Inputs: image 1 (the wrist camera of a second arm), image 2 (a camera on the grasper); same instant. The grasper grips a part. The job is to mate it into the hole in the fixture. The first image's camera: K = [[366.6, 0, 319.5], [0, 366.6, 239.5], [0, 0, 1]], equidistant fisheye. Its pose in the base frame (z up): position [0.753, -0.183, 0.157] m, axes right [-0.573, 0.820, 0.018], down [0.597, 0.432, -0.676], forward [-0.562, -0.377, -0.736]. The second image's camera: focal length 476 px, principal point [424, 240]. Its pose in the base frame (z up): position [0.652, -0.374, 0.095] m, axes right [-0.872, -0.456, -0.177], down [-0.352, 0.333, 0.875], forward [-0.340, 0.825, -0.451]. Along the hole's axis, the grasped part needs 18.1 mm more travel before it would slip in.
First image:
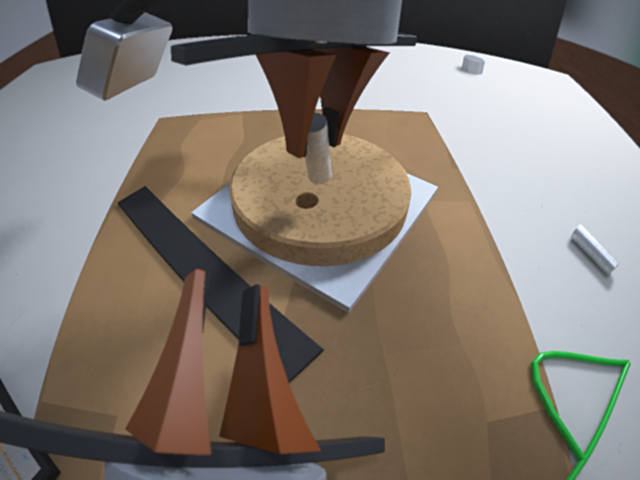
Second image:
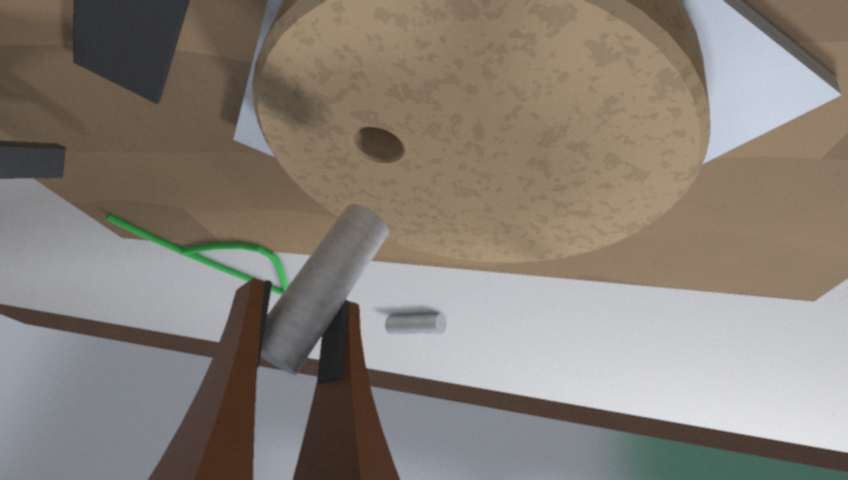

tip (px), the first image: [319, 174]
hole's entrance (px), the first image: [306, 200]
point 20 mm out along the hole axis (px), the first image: [306, 171]
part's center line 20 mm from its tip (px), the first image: [316, 150]
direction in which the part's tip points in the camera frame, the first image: [0.08, 0.44, 0.90]
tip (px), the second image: [367, 221]
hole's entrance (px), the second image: [377, 145]
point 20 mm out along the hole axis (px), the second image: [358, 212]
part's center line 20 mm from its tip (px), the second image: [322, 285]
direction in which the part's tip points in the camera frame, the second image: [0.46, -0.76, 0.46]
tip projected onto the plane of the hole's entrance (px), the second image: [382, 163]
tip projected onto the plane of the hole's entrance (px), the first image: [319, 200]
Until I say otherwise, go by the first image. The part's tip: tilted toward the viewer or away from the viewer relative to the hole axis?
away
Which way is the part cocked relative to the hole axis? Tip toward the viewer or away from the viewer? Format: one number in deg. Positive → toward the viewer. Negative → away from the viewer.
-17
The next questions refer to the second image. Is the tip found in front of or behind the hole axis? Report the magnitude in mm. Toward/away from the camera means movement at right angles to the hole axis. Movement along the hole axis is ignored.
6.7 mm behind
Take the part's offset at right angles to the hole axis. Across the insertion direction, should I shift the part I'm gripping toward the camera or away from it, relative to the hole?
I should shift it toward the camera.
